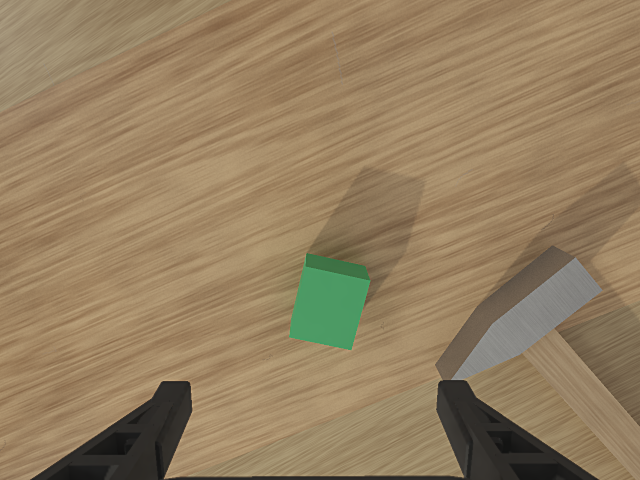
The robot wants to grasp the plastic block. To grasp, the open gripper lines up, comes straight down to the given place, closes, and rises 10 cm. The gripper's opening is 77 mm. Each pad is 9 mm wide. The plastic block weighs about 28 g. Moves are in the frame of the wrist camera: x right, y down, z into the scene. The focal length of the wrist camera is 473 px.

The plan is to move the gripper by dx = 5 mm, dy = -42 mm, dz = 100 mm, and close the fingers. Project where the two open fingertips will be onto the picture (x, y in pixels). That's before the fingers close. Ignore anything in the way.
(253, 253) and (399, 253)

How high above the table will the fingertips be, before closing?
5 mm

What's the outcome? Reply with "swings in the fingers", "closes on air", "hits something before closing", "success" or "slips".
slips
